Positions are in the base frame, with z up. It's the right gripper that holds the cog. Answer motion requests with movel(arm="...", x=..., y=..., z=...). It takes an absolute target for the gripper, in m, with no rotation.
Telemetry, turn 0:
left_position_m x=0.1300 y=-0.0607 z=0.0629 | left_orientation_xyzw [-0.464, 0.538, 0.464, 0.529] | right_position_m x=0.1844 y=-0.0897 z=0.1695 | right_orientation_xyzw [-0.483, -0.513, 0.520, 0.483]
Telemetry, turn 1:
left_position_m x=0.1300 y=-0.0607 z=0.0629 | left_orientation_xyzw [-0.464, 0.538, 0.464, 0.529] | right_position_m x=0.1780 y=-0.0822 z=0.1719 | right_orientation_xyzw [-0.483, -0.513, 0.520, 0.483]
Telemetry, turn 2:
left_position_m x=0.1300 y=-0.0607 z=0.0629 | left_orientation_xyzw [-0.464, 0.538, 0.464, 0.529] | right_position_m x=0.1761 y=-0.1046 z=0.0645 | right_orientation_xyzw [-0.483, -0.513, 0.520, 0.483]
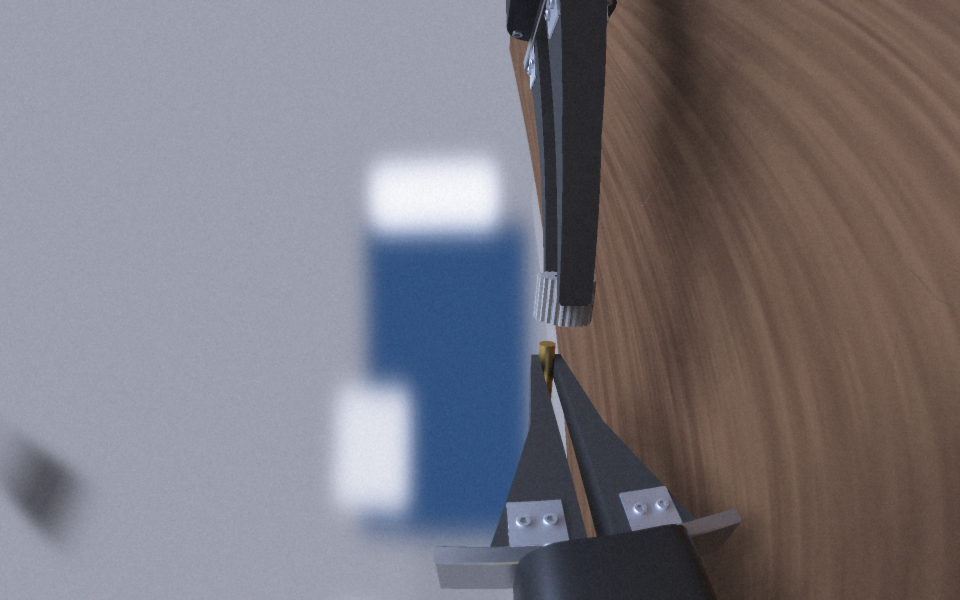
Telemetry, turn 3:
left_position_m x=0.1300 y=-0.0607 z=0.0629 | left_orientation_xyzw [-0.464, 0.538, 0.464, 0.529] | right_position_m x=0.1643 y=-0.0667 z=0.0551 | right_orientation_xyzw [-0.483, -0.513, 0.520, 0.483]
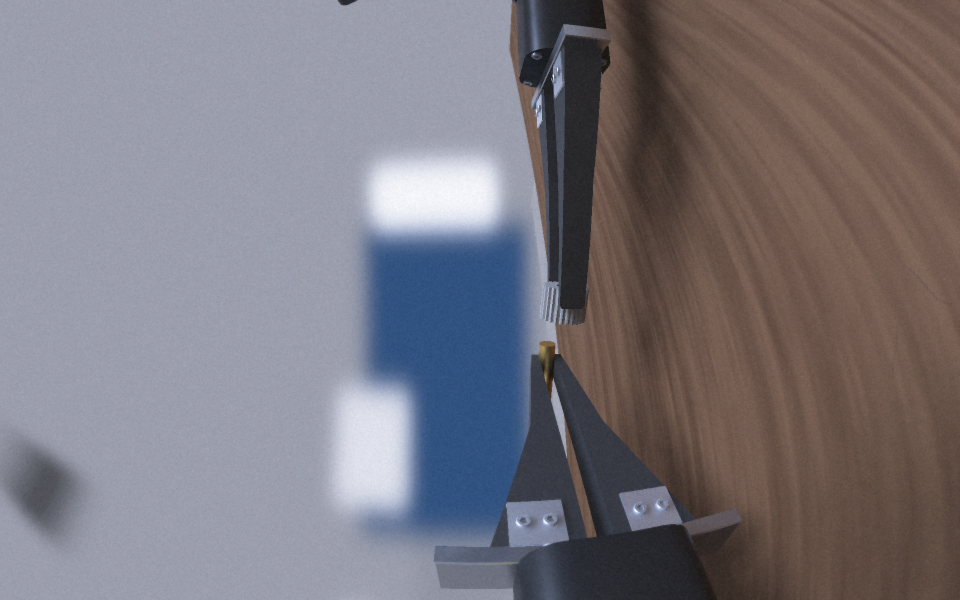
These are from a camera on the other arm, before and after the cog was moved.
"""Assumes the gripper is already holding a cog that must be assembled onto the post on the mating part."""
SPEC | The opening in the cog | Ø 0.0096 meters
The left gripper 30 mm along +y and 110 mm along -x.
movel(arm="left", x=0.0200, y=-0.0307, z=0.0629)
